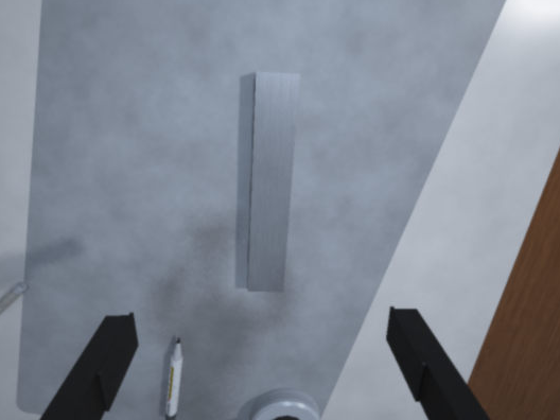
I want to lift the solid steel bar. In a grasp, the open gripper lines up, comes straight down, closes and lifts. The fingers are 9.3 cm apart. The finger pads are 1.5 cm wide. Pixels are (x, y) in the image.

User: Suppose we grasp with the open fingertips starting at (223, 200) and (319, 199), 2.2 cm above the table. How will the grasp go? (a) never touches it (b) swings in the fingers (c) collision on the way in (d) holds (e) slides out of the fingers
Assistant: a
